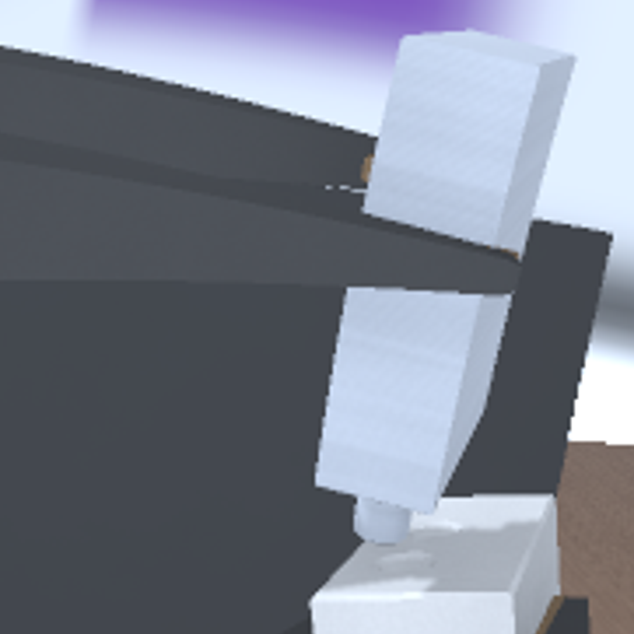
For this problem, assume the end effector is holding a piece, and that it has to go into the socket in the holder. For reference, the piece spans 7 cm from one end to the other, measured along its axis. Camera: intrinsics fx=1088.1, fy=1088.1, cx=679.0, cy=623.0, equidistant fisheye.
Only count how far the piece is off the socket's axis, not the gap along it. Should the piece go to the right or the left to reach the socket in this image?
The right

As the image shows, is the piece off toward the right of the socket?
No

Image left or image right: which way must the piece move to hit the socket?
Image right

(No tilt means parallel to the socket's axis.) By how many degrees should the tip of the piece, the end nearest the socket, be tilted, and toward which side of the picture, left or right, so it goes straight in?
14° to the right

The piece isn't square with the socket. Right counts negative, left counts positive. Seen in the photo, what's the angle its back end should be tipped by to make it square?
14°

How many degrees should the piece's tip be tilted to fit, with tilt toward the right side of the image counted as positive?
14°

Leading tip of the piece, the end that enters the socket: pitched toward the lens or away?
Away

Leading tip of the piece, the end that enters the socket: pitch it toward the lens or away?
Toward the lens

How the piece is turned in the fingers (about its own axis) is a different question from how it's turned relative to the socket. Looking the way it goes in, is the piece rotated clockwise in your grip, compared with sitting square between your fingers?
Yes
